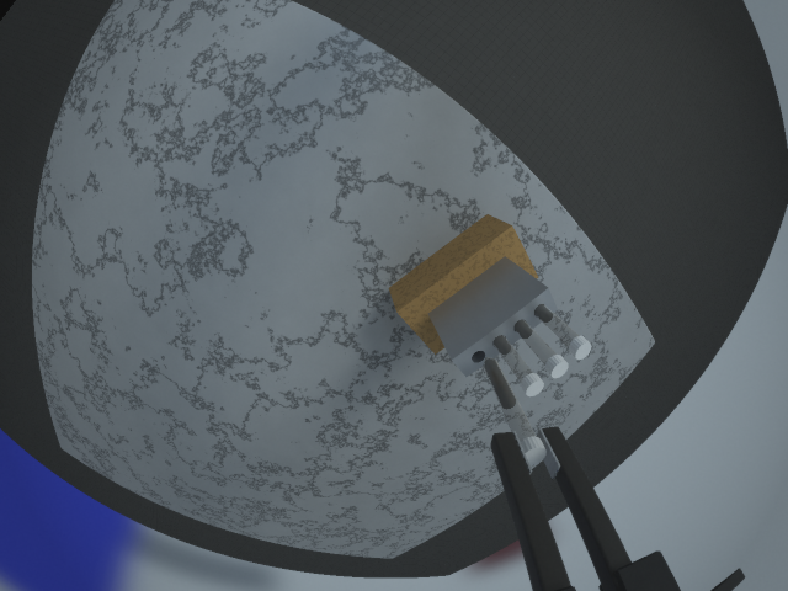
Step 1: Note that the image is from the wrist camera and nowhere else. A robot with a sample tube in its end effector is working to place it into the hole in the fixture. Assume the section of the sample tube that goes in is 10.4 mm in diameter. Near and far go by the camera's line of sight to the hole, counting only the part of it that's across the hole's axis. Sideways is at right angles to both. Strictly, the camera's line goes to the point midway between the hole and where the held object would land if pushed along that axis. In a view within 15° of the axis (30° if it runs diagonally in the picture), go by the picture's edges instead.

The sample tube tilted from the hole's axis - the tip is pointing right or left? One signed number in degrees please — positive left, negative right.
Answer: -3.8
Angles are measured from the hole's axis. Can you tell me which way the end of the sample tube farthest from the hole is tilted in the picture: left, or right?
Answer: Left
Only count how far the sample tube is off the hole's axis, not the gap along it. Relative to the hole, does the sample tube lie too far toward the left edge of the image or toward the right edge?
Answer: It lies too far toward the right edge.
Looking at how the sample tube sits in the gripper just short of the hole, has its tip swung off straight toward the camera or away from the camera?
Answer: Its tip has swung 12.1° away from the camera.
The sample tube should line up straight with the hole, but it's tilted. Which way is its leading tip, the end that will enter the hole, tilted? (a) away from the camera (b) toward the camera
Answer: a
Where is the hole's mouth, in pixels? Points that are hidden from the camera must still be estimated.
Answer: (478, 356)
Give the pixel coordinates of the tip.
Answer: (487, 358)
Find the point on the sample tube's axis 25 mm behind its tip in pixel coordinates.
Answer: (496, 376)
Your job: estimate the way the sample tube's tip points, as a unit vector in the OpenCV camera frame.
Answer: [0.00, -0.34, 0.94]
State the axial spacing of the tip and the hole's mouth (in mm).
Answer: 8.0
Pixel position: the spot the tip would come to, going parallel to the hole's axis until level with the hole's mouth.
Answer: (482, 351)
